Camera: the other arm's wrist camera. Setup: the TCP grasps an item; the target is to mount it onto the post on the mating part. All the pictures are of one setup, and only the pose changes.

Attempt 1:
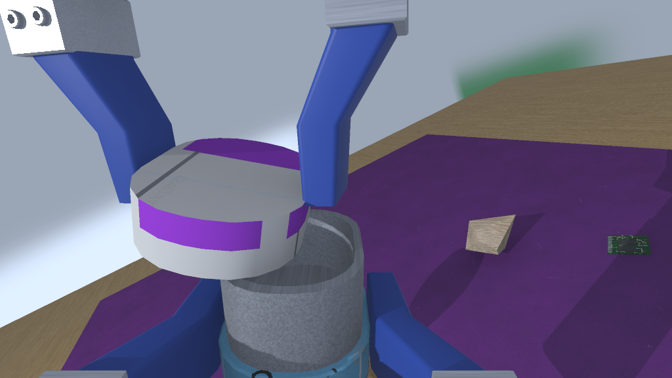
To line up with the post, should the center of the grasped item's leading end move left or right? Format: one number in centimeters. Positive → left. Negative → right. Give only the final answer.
-1.83

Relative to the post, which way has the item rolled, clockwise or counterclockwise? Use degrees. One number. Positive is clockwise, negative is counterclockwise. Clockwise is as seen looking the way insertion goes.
3

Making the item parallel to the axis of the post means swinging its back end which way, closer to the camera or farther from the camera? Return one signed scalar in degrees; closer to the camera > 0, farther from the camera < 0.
-8

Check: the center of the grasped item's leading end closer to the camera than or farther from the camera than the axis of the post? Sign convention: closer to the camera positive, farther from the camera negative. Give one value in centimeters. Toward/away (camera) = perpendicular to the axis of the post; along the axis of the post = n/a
-1.00

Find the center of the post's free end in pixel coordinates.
[296, 241]

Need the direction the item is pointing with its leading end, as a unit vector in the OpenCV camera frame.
[-0.17, 0.90, 0.40]

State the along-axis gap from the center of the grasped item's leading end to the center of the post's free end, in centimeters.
0.53

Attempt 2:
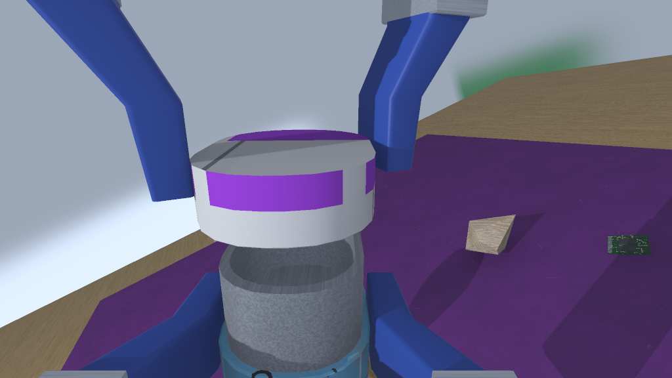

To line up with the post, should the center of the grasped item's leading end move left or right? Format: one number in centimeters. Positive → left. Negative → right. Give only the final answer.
-0.07

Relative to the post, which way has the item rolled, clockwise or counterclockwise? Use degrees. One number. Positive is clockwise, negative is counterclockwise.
0

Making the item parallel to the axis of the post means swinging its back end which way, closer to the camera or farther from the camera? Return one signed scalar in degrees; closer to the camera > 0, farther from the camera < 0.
0

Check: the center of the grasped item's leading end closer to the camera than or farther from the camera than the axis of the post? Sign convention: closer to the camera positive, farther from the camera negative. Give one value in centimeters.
-0.05

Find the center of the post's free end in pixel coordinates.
[296, 241]

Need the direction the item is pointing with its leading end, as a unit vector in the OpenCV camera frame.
[0.01, 0.95, 0.31]

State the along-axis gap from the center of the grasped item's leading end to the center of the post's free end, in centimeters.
1.29

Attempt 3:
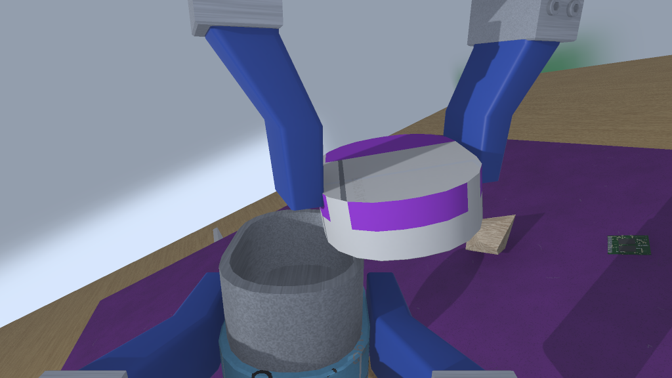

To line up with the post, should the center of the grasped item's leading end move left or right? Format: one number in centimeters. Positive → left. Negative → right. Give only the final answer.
3.05

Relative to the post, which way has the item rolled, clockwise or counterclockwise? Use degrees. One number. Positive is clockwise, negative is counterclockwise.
-1

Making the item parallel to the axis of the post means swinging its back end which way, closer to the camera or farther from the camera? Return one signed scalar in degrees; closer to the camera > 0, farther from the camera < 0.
-4

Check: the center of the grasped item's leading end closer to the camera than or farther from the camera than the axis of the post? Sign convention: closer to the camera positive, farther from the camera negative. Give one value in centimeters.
-1.07

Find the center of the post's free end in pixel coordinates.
[296, 241]

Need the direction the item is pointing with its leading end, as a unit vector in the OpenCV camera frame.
[0.17, 0.92, 0.36]

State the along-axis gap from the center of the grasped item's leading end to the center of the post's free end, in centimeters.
0.71

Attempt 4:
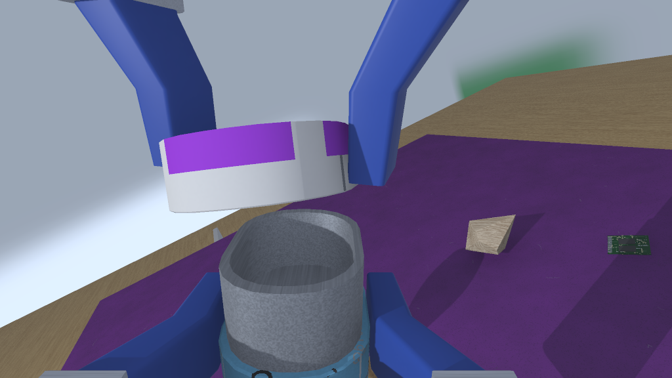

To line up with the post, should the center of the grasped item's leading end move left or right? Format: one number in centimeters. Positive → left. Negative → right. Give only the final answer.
-0.49

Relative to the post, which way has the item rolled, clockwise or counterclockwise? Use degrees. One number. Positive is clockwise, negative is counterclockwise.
9

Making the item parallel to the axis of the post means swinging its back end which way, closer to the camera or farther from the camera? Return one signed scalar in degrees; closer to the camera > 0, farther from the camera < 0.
14

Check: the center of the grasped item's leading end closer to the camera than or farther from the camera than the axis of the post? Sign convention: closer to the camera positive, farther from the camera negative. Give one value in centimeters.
0.13

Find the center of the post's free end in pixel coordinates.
[296, 241]

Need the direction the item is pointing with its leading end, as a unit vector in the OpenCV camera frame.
[0.11, 0.99, 0.08]

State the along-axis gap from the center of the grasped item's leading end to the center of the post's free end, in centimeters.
1.58

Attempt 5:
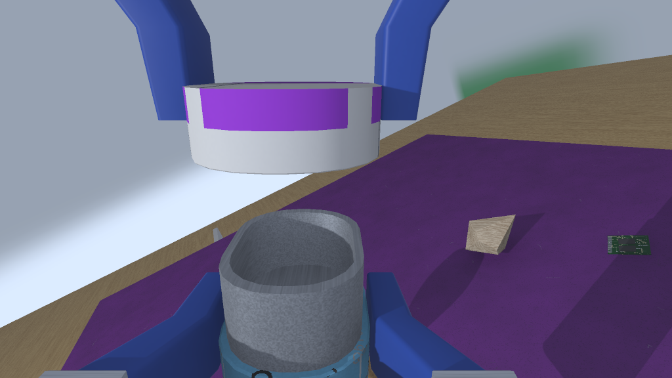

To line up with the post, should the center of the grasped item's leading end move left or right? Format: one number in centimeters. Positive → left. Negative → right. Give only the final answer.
0.00

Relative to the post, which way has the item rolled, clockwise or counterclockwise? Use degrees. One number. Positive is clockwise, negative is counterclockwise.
0

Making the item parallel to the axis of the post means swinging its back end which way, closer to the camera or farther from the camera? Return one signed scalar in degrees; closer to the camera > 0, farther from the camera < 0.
0

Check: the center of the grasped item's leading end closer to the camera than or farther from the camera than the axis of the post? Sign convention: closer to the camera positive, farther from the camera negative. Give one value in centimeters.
0.00

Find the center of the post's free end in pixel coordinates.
[296, 241]

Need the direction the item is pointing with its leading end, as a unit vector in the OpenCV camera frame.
[0.00, 0.95, 0.31]

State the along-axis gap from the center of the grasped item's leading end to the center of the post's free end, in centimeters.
2.92

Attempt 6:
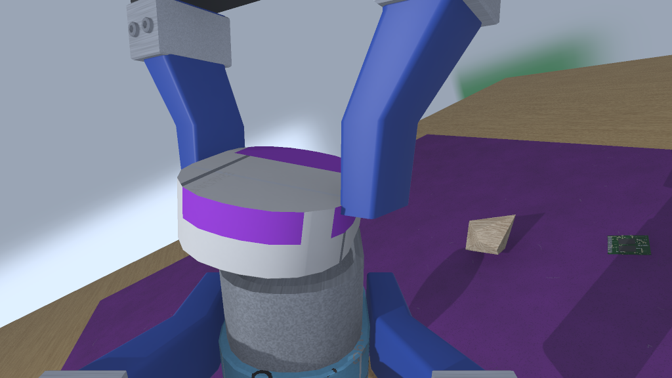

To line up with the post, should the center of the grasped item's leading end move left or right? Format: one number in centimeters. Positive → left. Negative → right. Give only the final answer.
-0.47

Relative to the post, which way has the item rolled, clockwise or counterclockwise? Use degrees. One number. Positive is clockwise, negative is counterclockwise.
13

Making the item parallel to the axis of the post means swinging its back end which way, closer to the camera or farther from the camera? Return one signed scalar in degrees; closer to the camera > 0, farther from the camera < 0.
-2

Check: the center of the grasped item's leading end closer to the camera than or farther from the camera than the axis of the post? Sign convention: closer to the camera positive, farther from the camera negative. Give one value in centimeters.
-0.15

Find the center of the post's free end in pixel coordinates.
[296, 241]

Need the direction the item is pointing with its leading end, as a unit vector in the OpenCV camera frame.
[-0.13, 0.94, 0.32]

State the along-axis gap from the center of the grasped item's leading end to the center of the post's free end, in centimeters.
0.59

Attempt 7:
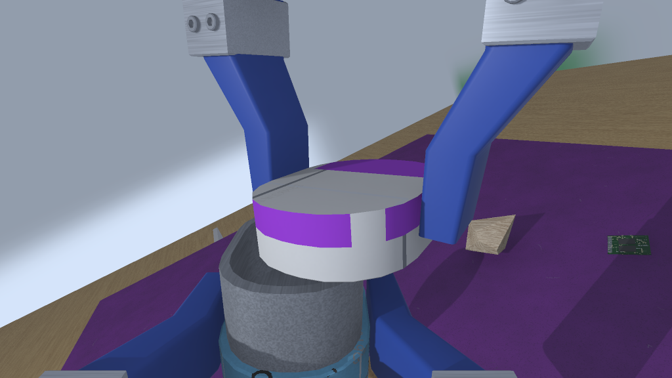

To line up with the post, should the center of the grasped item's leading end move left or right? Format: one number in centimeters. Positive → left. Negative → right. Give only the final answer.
1.76

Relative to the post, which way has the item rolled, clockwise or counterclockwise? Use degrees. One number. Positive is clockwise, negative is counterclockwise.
32

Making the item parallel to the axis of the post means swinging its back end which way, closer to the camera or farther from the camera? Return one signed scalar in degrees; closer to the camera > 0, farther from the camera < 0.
3

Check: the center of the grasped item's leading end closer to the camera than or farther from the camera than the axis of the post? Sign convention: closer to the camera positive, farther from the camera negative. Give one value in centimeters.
-0.04

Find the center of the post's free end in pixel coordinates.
[296, 241]

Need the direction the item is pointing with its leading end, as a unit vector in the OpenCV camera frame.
[0.06, 0.96, 0.27]

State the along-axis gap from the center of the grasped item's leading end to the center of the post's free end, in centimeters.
0.29

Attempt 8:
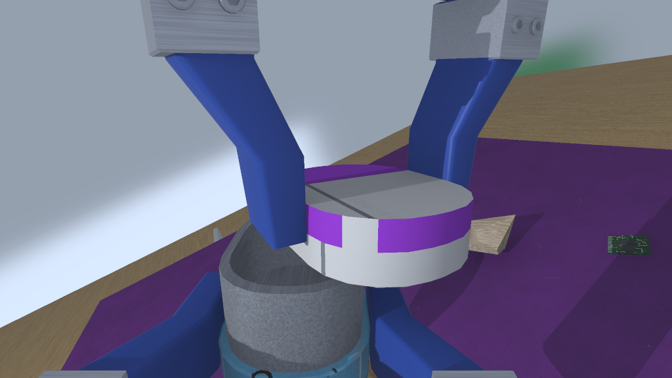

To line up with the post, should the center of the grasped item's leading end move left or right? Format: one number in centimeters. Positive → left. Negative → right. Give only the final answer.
2.07

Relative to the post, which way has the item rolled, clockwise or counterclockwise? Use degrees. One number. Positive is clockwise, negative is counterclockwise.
-29

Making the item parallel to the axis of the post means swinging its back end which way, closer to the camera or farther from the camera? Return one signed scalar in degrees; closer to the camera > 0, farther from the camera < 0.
3

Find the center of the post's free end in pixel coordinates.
[296, 241]

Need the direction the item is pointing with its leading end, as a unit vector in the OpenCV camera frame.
[0.01, 0.97, 0.26]

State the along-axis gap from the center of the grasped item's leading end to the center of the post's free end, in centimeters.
0.17
